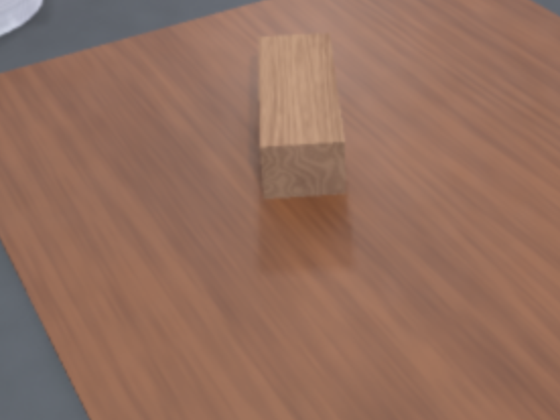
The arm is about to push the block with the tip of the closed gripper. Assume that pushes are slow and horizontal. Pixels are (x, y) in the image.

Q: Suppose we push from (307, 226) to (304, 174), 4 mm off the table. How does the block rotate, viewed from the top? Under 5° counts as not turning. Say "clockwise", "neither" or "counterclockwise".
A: neither
